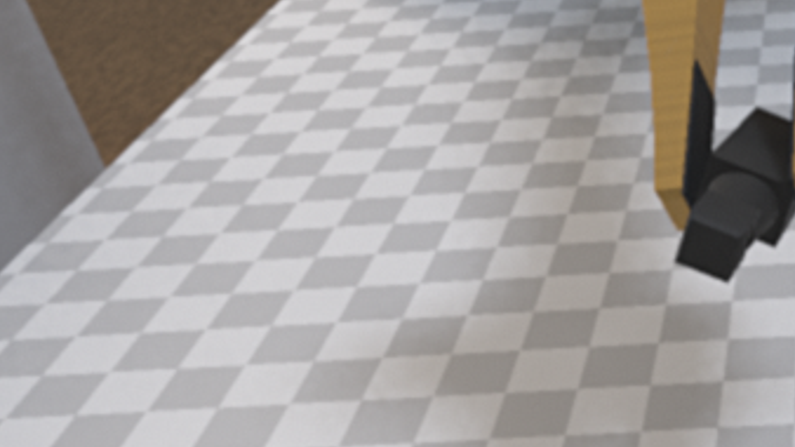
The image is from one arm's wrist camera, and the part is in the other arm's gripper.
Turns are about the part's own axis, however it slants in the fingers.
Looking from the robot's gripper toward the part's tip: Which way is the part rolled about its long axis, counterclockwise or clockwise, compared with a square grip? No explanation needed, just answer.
Counterclockwise
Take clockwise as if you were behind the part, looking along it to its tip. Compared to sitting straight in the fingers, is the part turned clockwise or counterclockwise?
Counterclockwise
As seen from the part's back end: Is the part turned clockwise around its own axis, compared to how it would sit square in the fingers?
No
